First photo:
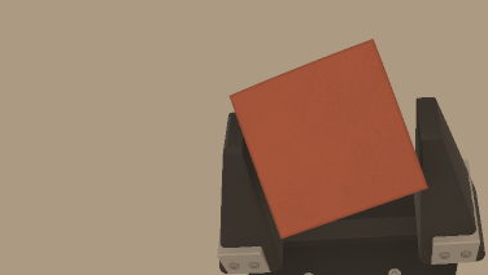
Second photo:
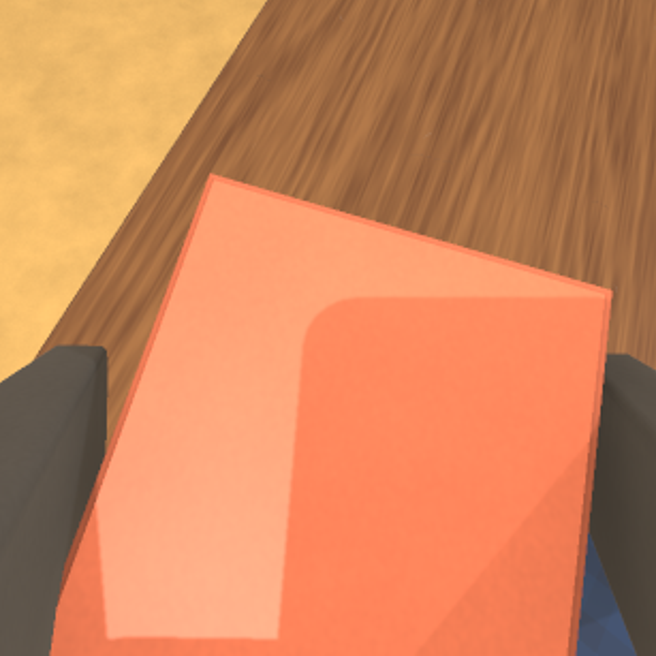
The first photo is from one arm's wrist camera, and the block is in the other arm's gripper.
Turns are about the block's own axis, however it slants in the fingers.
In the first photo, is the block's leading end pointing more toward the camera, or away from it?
toward
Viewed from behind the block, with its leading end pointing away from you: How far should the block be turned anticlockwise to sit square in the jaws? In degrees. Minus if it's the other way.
+16
